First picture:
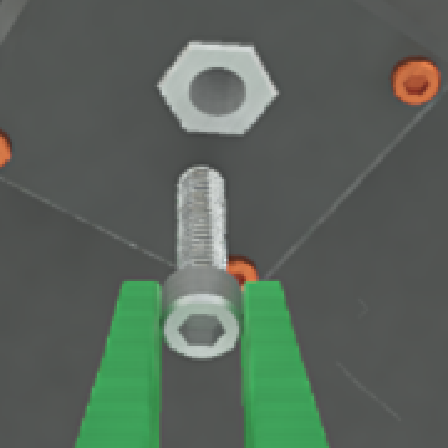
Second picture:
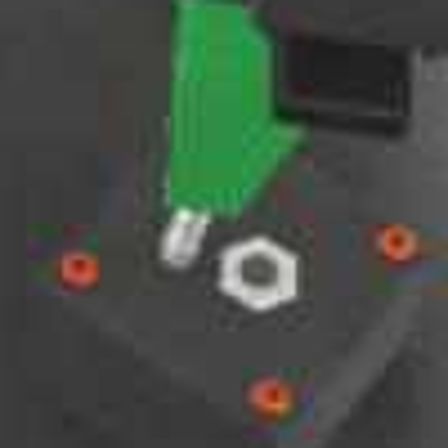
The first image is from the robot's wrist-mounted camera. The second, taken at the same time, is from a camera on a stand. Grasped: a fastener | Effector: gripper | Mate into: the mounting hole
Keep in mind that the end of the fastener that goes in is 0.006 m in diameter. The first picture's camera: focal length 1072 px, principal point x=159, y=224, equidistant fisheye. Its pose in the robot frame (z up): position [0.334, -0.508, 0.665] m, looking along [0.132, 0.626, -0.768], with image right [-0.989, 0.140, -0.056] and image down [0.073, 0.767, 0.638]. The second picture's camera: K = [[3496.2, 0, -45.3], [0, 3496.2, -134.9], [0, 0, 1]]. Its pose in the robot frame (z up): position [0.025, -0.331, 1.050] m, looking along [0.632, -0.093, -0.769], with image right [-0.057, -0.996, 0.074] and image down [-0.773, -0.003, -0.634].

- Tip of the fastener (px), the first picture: x=201, y=184
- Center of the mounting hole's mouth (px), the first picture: x=217, y=92
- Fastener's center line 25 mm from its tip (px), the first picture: x=201, y=307
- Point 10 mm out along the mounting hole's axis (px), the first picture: x=216, y=138
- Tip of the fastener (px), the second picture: x=177, y=252
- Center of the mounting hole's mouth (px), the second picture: x=259, y=271
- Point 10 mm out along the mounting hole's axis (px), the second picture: x=267, y=238
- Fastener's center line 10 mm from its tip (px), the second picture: x=188, y=221
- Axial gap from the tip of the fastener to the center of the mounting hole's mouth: 0 mm
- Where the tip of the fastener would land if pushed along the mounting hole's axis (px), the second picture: x=176, y=254
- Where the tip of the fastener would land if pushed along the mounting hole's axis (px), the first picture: x=201, y=182

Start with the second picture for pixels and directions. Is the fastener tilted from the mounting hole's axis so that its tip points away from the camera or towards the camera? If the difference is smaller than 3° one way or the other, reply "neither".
neither

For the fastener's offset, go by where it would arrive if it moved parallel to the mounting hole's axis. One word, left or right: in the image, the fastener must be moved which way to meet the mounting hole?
right

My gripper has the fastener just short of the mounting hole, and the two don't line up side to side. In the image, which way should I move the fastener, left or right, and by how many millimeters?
Right, 14 mm

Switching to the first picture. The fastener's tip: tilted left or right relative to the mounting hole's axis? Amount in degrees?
Left, 1.5°

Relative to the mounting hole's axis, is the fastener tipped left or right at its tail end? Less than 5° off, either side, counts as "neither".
neither

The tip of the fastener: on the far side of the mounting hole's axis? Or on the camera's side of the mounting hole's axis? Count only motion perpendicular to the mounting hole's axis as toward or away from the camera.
Far side

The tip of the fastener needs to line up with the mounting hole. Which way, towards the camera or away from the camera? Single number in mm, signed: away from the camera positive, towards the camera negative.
-14
